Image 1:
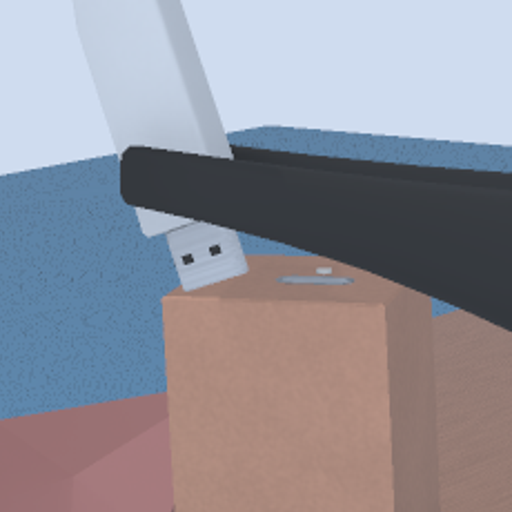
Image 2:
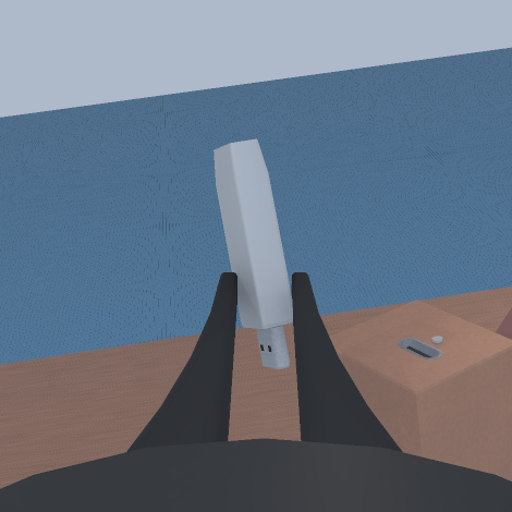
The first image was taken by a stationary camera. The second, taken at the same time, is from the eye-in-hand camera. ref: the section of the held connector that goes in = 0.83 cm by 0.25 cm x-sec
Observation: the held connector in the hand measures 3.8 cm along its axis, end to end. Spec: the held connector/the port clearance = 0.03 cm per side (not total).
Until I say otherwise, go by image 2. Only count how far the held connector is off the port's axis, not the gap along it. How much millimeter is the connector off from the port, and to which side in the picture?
25 mm to the left
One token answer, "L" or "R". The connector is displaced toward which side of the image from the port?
L
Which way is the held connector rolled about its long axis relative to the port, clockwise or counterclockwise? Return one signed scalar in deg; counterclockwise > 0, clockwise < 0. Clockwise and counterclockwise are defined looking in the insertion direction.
-9
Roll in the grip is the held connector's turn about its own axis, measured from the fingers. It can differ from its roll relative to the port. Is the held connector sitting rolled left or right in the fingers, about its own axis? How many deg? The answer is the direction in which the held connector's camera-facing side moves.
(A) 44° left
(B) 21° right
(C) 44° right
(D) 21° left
B
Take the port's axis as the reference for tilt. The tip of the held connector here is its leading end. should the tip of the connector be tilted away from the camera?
yes
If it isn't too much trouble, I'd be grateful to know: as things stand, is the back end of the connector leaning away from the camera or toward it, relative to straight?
Away
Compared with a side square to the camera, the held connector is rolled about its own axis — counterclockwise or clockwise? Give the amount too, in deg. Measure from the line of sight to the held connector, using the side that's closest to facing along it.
counterclockwise, 20°
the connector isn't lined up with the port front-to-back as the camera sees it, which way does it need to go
back, away from the camera
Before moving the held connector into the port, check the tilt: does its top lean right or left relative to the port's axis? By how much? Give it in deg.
left, 5°
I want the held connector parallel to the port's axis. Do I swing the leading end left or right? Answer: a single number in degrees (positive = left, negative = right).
5
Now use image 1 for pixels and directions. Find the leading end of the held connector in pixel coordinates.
[216, 282]
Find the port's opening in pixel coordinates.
[315, 280]
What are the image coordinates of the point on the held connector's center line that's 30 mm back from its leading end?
[132, 26]
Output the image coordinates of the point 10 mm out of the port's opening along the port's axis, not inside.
[311, 201]
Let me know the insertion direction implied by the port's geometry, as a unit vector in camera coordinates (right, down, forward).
[0.07, 0.99, 0.11]
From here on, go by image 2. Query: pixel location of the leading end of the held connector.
[276, 366]
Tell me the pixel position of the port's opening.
[419, 348]
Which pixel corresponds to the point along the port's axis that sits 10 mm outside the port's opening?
[415, 297]
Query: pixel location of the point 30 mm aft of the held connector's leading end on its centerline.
[243, 188]
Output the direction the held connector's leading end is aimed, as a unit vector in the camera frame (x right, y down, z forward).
[0.19, 0.98, -0.09]
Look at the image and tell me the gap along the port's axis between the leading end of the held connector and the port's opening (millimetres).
6 mm
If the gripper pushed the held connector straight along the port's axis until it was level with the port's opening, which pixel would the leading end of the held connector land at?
[280, 400]
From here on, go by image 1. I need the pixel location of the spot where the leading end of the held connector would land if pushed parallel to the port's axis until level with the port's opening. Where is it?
[219, 337]
